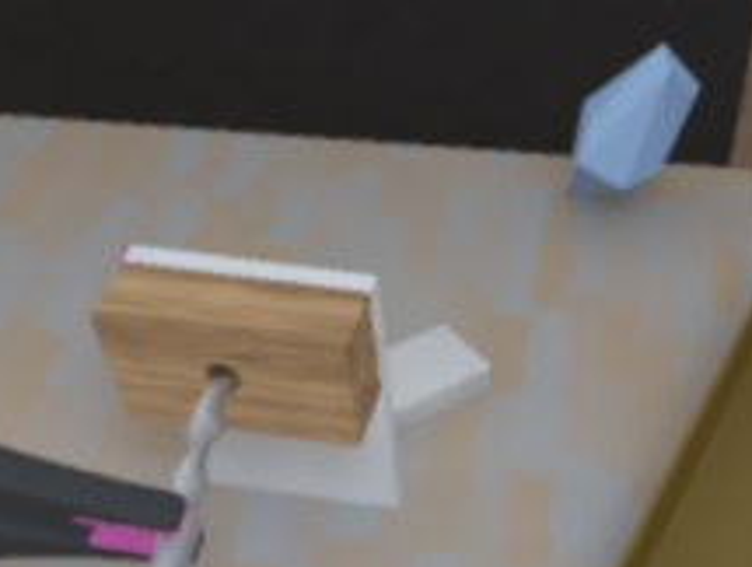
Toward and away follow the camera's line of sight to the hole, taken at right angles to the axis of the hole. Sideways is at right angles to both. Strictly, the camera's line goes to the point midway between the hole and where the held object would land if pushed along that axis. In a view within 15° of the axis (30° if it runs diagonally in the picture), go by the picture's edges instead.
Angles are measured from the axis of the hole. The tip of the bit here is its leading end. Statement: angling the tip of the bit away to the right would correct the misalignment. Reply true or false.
true
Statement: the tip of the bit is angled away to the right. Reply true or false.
false
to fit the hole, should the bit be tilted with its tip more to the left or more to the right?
right
